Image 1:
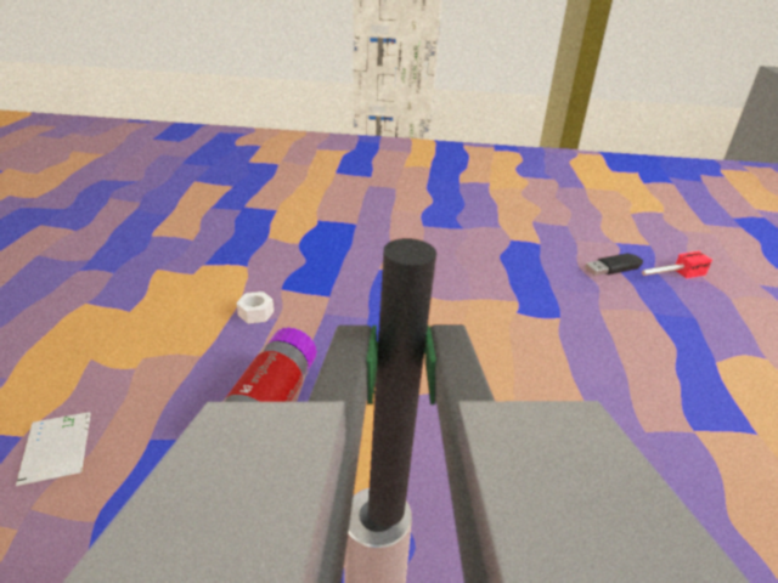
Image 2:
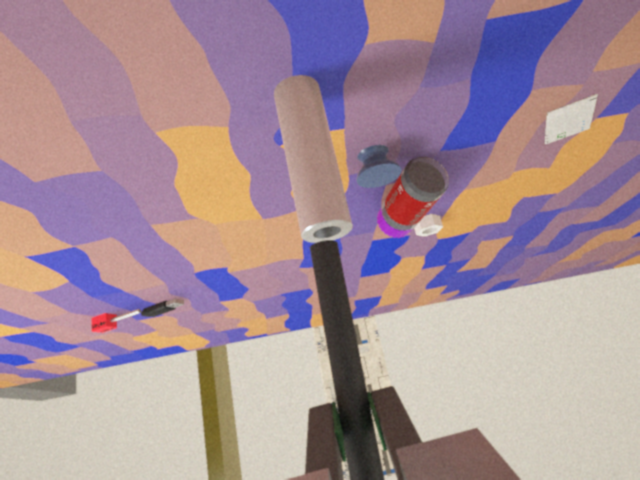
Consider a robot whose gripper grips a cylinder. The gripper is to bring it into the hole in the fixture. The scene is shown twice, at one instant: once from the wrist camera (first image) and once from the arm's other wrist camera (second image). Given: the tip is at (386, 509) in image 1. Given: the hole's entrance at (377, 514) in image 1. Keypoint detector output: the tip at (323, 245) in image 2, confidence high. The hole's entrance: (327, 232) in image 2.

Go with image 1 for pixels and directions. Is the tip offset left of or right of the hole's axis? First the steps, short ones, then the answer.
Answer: Tip at (386, 509), hole at (377, 514)
Gap along the axis ≈ 5.9 mm
Pushed straight in, it lands at (385, 521)
Its miss has a component of 8.1 px right
Scale that way ≈ 3.35 px/mm
Offset = 8.1 / 3.35 = 2.4 mm
Answer: right

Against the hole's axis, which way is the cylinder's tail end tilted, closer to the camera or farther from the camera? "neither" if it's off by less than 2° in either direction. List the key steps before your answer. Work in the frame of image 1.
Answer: Tip at (386, 509)
50 mm back along its center line: (397, 383)
If it were straight, that would be at (393, 383)
The difference has a component of 0.1 px farther from the camera
At about 2.89 px/mm, that's 0.1 / 2.89 = 0.0 mm
Its tail end leans asin(0.0 / 50) = 0° that way
Answer: neither

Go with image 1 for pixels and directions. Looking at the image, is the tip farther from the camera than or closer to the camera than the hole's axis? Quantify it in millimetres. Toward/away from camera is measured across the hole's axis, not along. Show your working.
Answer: Image 1: tip at (386, 509), hole at (377, 514)
Image 2: tip at (323, 245), hole at (327, 232)
Let g be the gap along the axis, d the offset away from image 1's camera, and s the offset to the right in image 1
s ≈ 2.4 mm
In image 1 it looks 1.5 mm out along the axis: 0.56 g + 0.83 d - 0.01 s = 1.5
In image 2 it looks 4.7 mm out along the axis: 0.93 g + 0.37 d - 0.01 s = 4.7
Solving: g = 5.9 mm, d = -2.2 mm
Answer: closer, 2.2 mm

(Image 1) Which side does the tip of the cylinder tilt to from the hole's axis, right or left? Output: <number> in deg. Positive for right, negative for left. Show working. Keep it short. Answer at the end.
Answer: Tip at (386, 509)
50 mm back along its center line: (397, 383)
If it were straight, that would be at (393, 383)
The difference has a component of 4.6 px right
At about 4.15 px/mm, that's 4.6 / 4.15 = 1.1 mm
Its tail end leans asin(1.1 / 50) = 1° that way, so its tip points left
Answer: -1
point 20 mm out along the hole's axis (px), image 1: (379, 471)
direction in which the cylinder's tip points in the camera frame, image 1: [-0.06, 0.83, 0.56]
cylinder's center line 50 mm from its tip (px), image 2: (348, 380)
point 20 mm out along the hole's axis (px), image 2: (337, 280)
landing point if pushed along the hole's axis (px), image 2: (320, 231)
